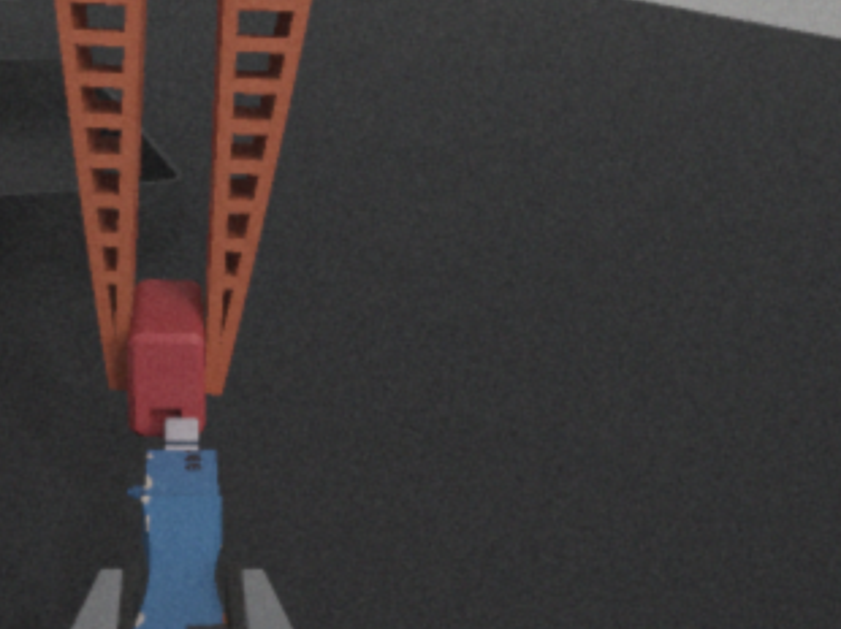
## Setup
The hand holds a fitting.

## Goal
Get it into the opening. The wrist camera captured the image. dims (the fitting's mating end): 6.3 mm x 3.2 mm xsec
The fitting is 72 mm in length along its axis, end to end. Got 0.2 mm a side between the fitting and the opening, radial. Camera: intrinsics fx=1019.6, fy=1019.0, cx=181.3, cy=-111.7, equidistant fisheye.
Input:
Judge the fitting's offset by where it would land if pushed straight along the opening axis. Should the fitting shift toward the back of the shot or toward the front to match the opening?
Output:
Toward the front

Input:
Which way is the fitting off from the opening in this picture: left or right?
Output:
right

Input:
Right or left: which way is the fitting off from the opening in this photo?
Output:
It's off to the right.
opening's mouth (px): (165, 415)
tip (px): (181, 425)
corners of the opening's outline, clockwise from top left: (149, 408), (182, 408), (182, 423), (149, 423)
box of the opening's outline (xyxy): [149, 408, 182, 423]
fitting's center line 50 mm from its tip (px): (181, 572)
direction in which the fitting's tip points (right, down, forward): [0.00, 0.00, 1.00]
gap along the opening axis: 2.2 mm
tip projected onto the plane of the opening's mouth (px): (181, 420)
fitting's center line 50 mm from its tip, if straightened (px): (181, 572)
